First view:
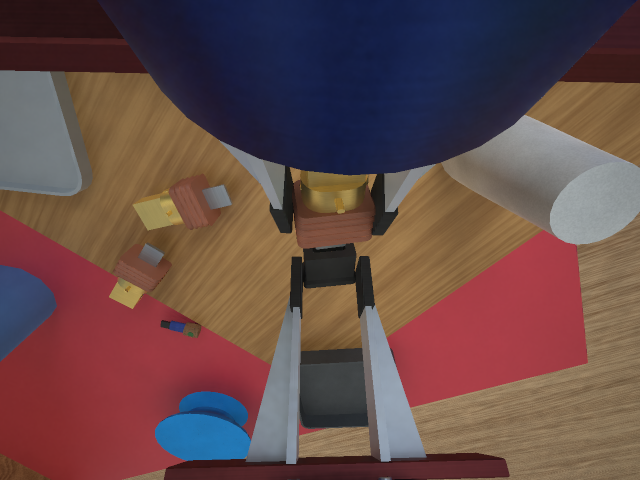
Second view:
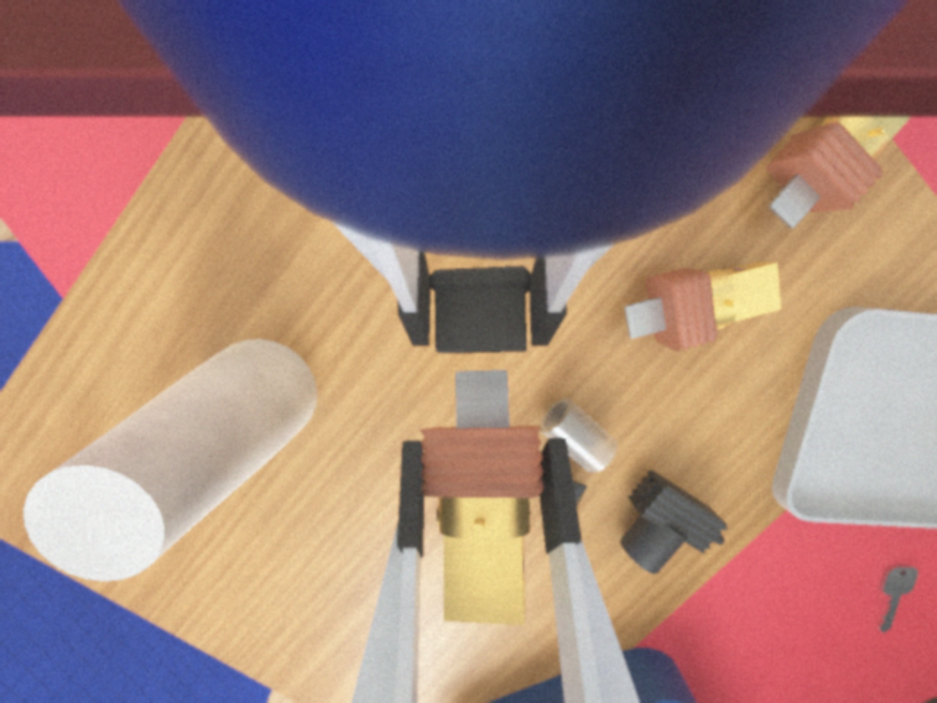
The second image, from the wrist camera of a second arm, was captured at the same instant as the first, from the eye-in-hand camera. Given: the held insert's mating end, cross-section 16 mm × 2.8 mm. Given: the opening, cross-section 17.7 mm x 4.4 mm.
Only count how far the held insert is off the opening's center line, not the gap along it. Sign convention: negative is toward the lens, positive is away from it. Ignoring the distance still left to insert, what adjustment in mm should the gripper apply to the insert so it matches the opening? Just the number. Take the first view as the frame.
3.9
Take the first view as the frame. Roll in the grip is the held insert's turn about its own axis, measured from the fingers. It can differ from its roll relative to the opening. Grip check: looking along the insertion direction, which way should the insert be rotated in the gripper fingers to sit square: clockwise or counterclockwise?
Clockwise
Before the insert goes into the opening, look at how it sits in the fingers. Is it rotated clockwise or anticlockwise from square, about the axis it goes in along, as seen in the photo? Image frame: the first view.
It's rotated anticlockwise from square.
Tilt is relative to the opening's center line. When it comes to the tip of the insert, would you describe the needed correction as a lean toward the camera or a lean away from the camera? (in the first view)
Toward
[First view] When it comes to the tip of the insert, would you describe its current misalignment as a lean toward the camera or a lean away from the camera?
Away
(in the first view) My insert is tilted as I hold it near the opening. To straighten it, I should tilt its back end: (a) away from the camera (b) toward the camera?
a
